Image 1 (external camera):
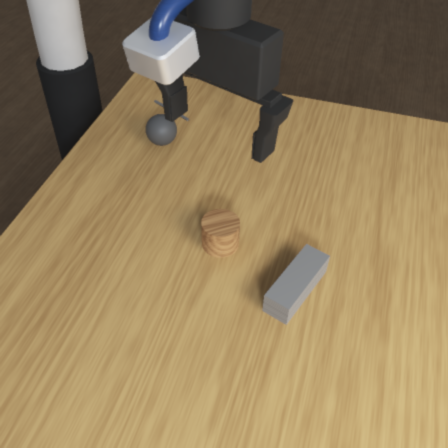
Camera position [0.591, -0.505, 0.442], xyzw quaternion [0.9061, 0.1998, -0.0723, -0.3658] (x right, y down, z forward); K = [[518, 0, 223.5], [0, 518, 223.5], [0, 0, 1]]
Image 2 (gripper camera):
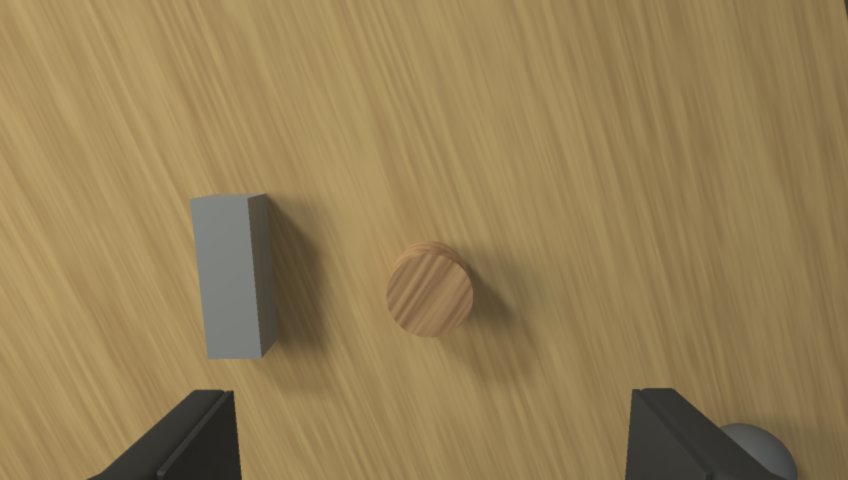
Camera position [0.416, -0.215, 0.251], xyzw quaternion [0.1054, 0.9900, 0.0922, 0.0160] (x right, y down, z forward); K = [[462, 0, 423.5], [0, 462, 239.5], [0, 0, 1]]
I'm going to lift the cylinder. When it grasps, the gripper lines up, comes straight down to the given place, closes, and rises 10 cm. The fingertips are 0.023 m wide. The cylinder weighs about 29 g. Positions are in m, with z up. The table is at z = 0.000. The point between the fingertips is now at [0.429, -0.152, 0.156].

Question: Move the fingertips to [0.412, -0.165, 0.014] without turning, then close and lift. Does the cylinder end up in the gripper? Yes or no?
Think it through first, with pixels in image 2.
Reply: Open fingertips: [372, 245] and [542, 244]
Their height above the table: 0.014 m
Way in: clear.
The fingers overlap it by 0.021 m from their tips.
They only catch its edge, so the first finger pushes it aside.
Answer: No

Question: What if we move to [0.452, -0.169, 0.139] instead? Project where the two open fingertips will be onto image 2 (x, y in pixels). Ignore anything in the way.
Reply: [161, 355] and [500, 353]

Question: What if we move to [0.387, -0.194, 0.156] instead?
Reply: [373, 224] and [803, 221]

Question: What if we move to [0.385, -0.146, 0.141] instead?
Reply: [429, 390] and [775, 389]
